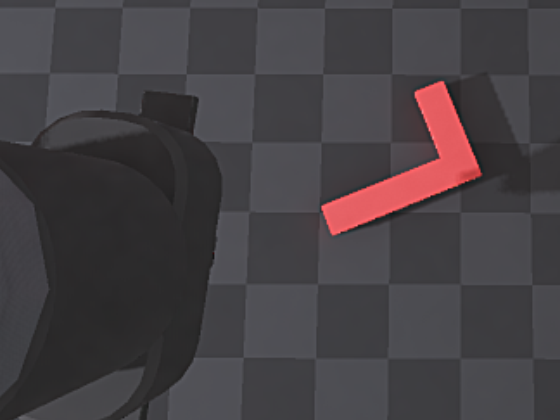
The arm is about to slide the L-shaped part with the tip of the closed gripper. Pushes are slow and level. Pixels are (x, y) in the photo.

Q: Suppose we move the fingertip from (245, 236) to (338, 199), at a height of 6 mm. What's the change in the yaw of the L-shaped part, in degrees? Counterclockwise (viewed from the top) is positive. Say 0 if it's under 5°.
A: 0
